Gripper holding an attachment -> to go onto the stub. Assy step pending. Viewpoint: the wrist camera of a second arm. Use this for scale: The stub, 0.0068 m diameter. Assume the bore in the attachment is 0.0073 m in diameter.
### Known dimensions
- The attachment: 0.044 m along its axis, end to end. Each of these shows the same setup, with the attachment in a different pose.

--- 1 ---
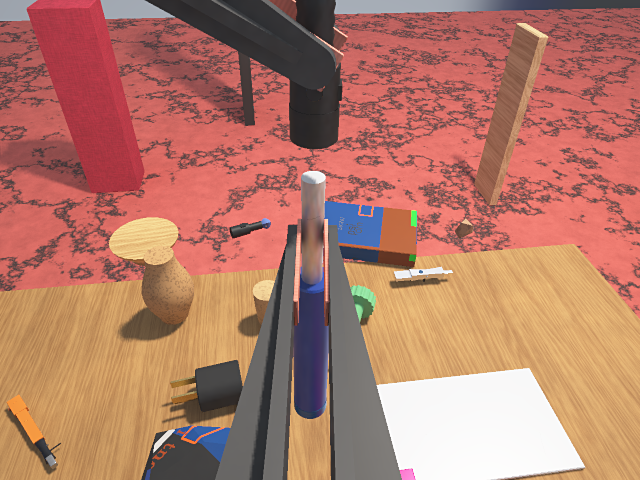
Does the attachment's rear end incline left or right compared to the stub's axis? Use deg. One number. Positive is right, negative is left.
0.0

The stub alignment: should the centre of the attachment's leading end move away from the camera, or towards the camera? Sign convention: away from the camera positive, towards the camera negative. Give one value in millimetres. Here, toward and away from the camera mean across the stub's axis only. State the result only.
0.0

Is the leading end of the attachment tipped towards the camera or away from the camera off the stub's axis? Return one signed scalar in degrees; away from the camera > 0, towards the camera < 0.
0.0
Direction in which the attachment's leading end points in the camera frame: [-0.02, 0.77, 0.64]
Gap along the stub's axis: 11.9 mm

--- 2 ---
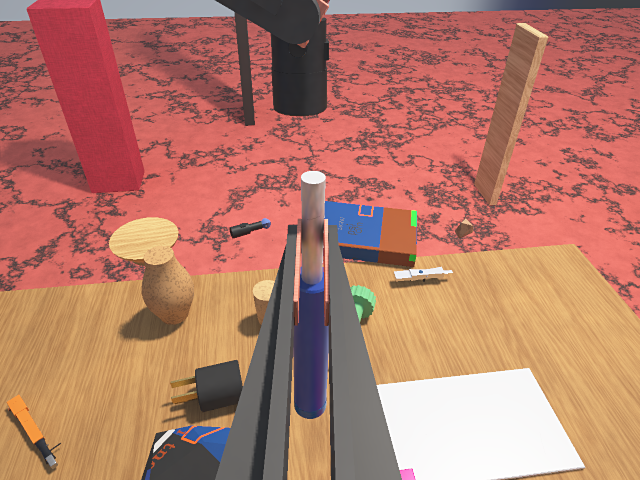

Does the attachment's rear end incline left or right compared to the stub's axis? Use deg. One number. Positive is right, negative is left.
-0.9

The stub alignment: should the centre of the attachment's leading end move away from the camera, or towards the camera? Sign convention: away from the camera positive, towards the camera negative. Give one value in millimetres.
+5.6

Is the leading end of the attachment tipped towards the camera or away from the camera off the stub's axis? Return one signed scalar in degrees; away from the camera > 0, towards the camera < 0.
-7.7
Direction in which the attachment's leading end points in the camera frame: [0.00, 0.85, 0.53]
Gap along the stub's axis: 22.4 mm

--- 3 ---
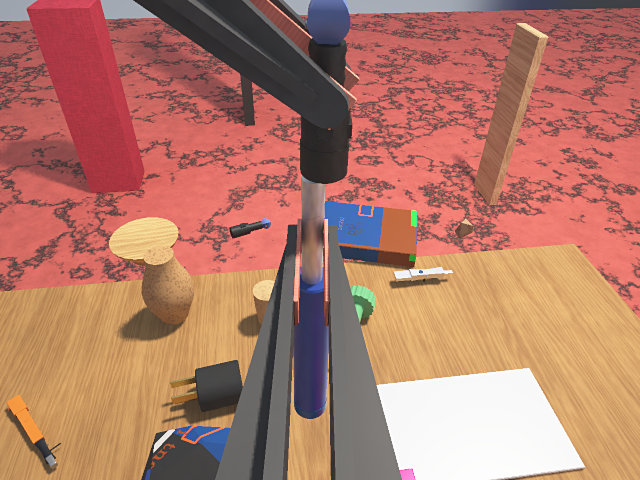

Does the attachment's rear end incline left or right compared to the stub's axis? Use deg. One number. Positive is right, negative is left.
0.0

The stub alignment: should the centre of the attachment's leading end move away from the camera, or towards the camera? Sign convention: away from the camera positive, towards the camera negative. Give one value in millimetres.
+2.3

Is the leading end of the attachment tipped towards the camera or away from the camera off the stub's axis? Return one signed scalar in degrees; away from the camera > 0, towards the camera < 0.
+1.1
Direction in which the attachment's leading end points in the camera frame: [-0.02, 0.76, 0.65]
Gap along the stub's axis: 3.4 mm

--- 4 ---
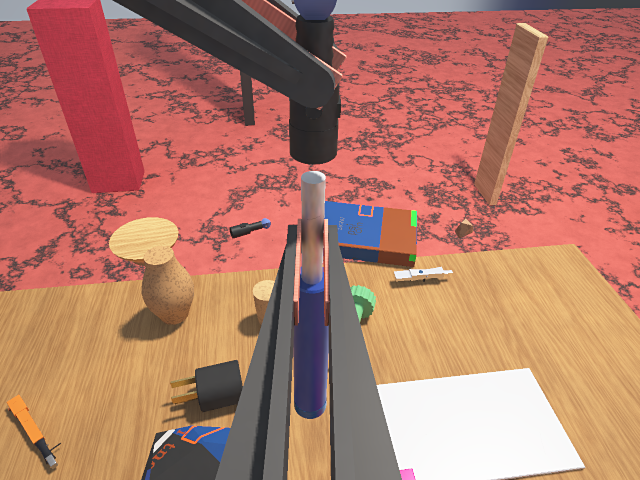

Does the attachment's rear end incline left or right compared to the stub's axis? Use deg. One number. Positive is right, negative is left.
0.0

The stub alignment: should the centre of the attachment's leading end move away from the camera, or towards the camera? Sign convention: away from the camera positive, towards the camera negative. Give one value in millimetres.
-0.1

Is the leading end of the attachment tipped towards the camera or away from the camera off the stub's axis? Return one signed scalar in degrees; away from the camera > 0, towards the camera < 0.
+0.4
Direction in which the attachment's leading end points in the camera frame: [-0.02, 0.77, 0.64]
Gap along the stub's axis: 7.5 mm
